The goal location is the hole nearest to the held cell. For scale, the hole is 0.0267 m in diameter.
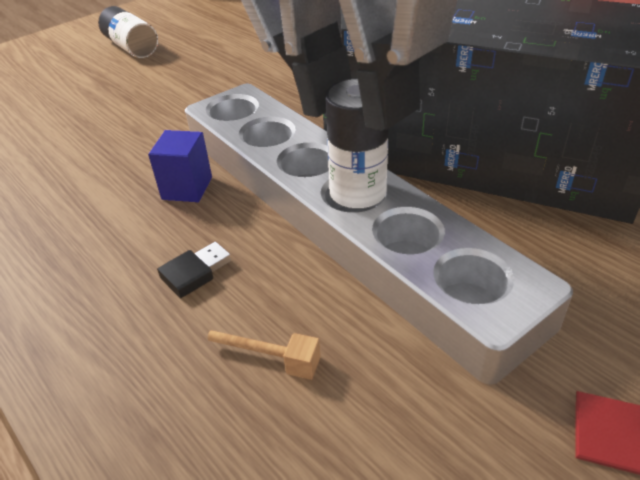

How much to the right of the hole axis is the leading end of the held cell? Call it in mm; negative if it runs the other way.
2.1

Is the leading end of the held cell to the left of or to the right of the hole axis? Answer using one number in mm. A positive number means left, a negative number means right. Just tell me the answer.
-2.1

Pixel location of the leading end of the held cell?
x=358, y=190

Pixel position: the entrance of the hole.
x=353, y=191

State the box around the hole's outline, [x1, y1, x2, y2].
[324, 174, 382, 209]

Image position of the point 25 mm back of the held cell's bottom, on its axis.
x=357, y=145

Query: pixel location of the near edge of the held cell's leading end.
x=358, y=208

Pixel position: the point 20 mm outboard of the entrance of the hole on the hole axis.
x=353, y=155

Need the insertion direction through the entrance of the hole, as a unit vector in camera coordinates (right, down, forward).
[0.05, 0.74, 0.67]

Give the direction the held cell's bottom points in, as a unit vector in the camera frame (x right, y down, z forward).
[0.05, 0.74, 0.67]

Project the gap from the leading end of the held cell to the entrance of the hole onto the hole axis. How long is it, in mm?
1.3 mm

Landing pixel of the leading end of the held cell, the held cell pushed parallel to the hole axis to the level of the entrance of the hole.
x=358, y=193
